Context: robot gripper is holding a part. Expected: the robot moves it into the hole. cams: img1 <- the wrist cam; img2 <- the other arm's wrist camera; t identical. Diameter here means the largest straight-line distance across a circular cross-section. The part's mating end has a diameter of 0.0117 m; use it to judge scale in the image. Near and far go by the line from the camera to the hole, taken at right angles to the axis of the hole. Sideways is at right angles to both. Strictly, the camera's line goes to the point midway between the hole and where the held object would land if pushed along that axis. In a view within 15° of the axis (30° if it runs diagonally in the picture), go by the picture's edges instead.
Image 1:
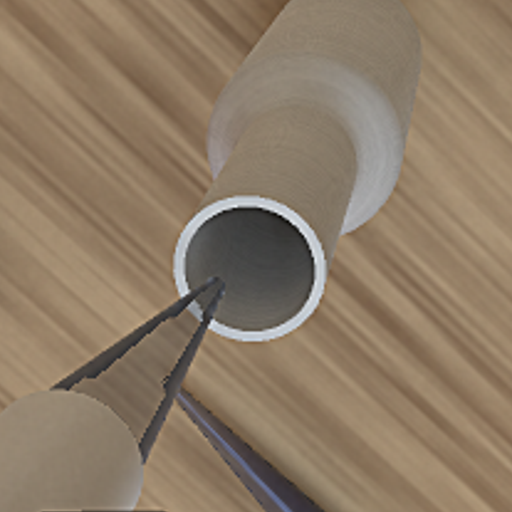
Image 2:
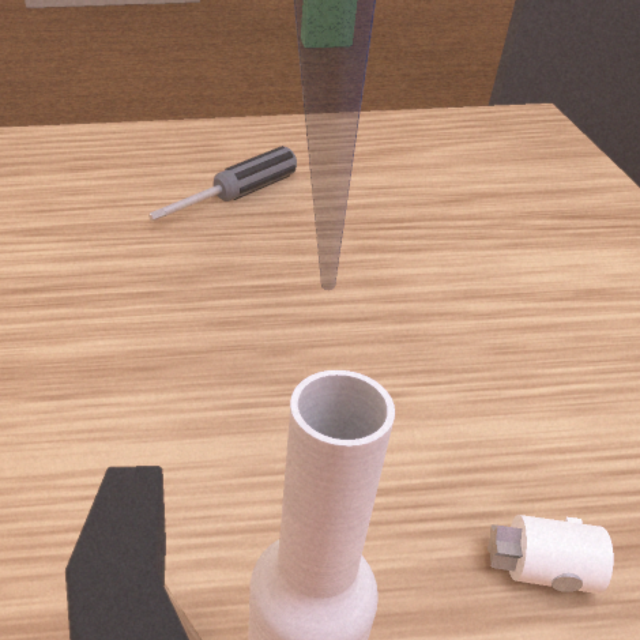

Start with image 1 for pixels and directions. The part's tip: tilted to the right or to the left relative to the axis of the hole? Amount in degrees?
right, 5°

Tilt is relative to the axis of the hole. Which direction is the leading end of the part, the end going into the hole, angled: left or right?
right

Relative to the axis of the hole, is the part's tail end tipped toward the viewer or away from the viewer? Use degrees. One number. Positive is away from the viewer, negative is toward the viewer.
0

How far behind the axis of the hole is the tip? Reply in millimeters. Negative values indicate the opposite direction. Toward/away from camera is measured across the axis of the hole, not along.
-5

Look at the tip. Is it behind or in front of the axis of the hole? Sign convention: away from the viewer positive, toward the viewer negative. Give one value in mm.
-5

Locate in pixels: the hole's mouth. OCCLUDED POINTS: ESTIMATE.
(249, 269)

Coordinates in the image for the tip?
(215, 287)

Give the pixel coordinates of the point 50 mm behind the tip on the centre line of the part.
(82, 443)

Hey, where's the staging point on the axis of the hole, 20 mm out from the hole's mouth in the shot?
(226, 320)

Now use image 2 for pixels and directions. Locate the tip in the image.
(328, 286)

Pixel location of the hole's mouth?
(342, 405)

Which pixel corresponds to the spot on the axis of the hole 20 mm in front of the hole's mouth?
(355, 324)

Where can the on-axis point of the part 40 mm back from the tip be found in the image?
(333, 36)

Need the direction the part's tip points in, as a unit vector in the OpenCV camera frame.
[0.08, 0.70, 0.71]

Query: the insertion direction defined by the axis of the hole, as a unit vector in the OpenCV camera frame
[0.01, 0.72, 0.69]

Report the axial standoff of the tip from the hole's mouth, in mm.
25 mm

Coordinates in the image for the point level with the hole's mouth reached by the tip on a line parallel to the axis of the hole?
(315, 392)

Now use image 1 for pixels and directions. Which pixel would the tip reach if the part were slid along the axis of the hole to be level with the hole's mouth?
(245, 225)

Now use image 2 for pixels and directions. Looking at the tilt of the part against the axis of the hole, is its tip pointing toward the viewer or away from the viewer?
away
